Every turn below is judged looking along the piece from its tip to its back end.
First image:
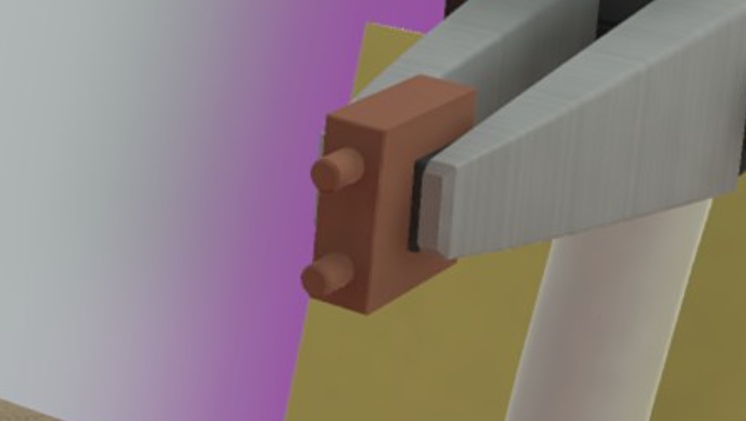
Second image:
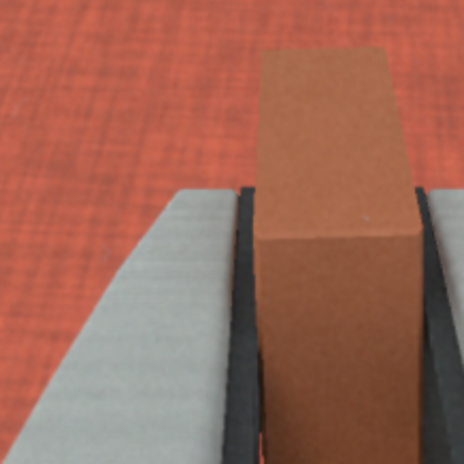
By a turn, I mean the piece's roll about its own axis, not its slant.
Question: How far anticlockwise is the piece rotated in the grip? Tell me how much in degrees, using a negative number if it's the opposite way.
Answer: -1.7
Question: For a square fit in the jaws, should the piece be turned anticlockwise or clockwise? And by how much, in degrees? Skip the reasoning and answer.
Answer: anticlockwise, 1.7 deg
